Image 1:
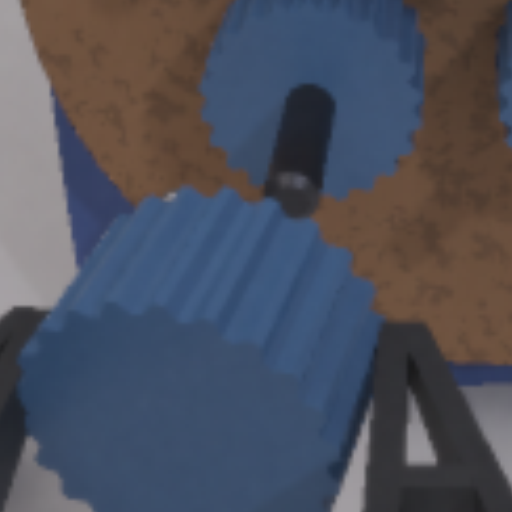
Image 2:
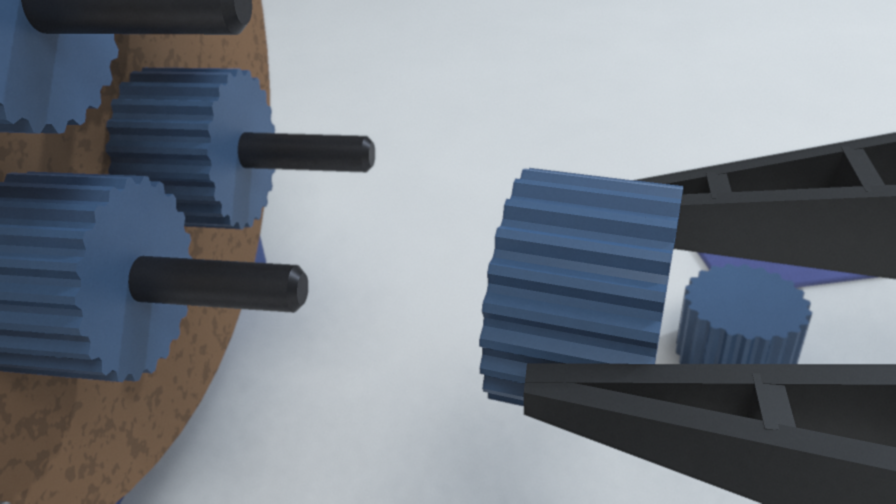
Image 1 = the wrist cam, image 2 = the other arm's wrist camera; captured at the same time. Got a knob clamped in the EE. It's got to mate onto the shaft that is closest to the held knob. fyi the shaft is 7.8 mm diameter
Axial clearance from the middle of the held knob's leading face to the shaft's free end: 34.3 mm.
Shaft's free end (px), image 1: (290, 202)
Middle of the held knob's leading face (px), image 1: (235, 317)
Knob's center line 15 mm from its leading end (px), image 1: (193, 400)
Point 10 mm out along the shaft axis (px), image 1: (281, 242)
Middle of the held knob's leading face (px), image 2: (512, 283)
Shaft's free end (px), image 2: (303, 289)
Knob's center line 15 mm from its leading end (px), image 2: (614, 300)
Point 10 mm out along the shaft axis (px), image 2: (362, 293)
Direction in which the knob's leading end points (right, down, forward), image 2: [-0.95, -0.15, 0.29]
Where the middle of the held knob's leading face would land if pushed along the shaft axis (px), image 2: (292, 270)
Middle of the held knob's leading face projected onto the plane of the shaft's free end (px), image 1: (271, 167)
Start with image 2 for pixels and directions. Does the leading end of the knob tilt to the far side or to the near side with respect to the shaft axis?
Far side
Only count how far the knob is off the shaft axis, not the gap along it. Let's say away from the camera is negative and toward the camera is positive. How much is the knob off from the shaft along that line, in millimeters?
+5.1 mm
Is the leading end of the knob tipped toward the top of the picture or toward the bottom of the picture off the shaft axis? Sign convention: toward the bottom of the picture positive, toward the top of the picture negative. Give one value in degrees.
-6
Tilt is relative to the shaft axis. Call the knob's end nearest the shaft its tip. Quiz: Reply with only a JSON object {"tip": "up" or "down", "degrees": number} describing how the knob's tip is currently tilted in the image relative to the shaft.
{"tip": "up", "degrees": 6}
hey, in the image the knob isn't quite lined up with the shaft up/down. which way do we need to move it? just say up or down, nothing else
down
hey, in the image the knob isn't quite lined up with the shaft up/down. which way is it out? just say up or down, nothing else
up
